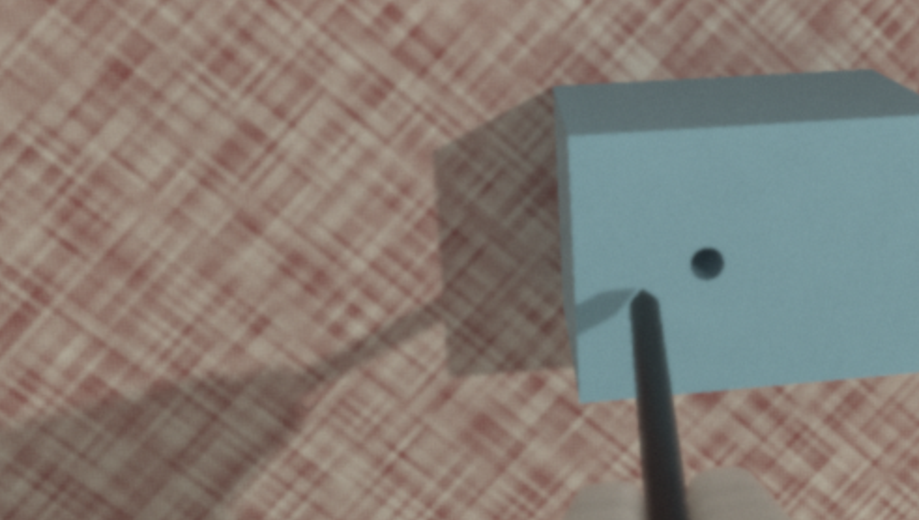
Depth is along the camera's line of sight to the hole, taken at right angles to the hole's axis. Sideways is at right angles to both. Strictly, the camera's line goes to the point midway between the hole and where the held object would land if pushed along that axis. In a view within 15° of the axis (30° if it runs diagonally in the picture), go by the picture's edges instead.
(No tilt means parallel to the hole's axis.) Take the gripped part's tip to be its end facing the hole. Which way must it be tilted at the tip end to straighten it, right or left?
left

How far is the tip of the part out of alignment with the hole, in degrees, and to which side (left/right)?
5 degrees, right

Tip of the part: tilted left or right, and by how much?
Right by 5°

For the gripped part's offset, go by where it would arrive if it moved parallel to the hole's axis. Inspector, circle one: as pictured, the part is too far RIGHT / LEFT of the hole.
Left

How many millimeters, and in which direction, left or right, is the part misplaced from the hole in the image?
8 mm, left
